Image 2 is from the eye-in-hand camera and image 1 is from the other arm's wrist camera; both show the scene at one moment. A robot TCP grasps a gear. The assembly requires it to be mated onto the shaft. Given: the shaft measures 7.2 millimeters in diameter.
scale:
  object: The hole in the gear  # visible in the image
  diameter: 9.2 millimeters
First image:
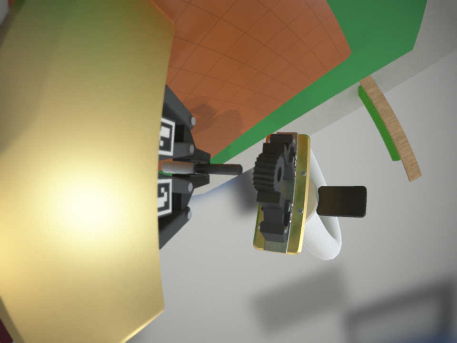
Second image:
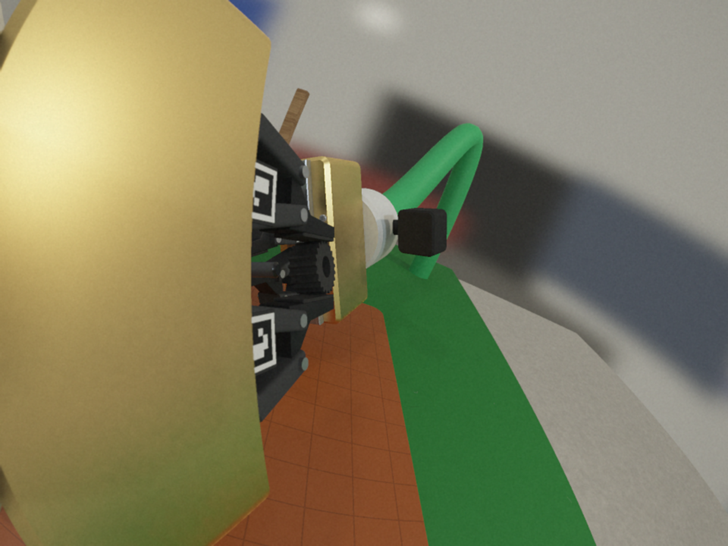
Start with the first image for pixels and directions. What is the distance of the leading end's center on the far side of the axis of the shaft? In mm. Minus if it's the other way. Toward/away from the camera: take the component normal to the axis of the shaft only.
1
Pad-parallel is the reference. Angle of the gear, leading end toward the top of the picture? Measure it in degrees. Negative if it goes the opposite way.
5
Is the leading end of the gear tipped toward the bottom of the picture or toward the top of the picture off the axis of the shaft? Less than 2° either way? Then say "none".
Up
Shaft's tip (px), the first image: (241, 170)
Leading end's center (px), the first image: (259, 171)
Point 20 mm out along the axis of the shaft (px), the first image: (272, 171)
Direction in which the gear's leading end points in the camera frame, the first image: [-0.87, -0.11, 0.48]
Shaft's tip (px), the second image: (278, 269)
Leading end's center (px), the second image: (300, 269)
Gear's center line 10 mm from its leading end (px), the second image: (321, 267)
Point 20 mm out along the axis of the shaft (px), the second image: (318, 270)
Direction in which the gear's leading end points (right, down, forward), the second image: [-0.97, 0.09, 0.23]
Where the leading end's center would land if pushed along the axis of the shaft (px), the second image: (276, 269)
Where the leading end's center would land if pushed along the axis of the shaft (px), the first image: (241, 171)
